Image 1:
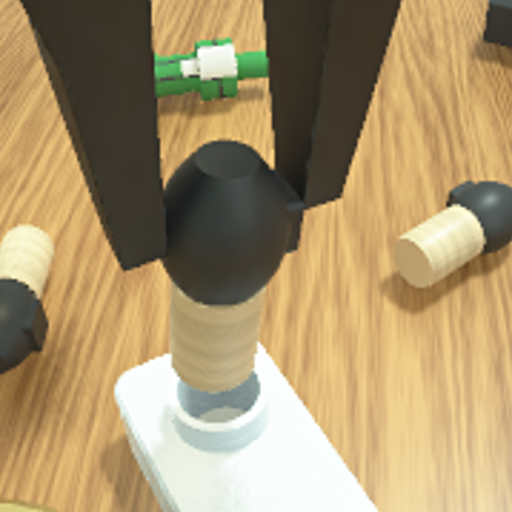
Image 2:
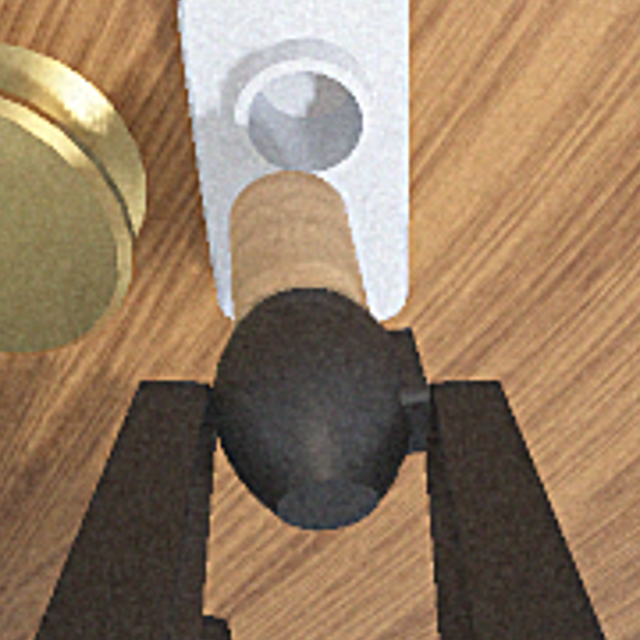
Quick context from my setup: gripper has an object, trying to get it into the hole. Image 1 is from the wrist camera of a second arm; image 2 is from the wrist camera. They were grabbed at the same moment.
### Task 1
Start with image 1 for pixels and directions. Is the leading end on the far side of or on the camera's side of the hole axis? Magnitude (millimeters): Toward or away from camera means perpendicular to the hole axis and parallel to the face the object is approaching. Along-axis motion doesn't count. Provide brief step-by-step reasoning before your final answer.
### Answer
Image 1: leading end at [212, 359], hole at [218, 388]
Image 2: leading end at [287, 215], hole at [304, 124]
Let g be the gap along the axis, d the offset away from image 1's camera, and s the offset to the right in image 1
s ≈ -0.3 mm
In image 1 it looks 5.2 mm out along the axis: 0.61 g + 0.79 d = 5.2
In image 2 it looks 11.9 mm out along the axis: 0.48 g - 0.85 d + 0.23 s = 11.9
Solving: g = 15.5 mm, d = -5.4 mm
=> camera's side, 5.4 mm
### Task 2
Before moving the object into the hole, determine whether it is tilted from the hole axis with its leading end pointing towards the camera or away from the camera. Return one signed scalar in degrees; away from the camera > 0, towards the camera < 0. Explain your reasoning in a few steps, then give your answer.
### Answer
Leading end at [212, 359]
30 mm back along its center line: [221, 230]
If it were straight, that would be at [196, 229]
The difference has a component of 2.7 px towards the camera
At about 4.38 px/mm, that's 2.7 / 4.38 = 0.6 mm
Its rear end leans asin(0.6 / 30) = 1° that way, so its leading end points away from the camera
=> 1
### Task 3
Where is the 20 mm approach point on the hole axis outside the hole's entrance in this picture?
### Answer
[209, 319]
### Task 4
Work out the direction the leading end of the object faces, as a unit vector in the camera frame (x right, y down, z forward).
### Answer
[-0.08, 0.62, 0.78]
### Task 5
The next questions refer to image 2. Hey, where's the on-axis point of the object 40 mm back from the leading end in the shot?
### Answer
[323, 479]
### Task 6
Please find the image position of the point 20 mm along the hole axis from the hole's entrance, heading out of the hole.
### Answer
[301, 203]
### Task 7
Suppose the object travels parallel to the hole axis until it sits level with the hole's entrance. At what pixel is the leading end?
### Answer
[291, 154]
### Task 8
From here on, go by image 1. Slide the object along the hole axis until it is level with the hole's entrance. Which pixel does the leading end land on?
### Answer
[219, 410]
